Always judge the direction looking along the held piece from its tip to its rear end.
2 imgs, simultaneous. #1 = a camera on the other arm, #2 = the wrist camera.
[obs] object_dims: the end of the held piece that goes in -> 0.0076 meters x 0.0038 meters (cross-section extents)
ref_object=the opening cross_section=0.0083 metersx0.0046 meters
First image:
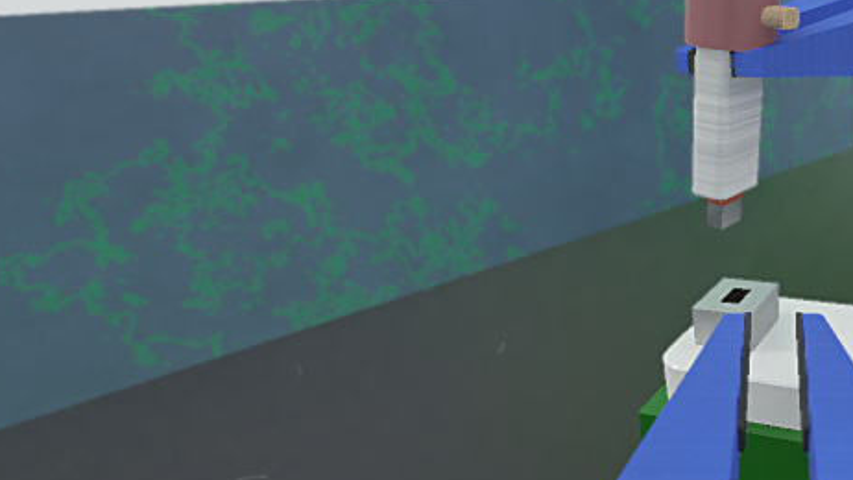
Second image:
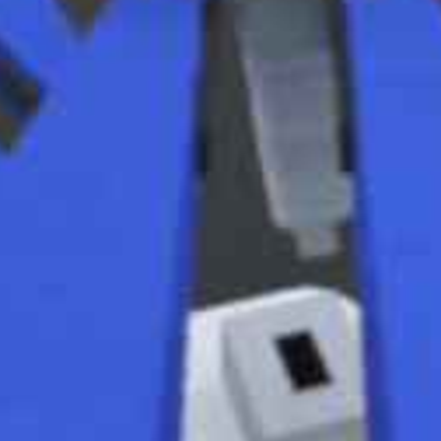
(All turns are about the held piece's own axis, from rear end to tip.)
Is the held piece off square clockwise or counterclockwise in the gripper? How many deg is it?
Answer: 8° clockwise
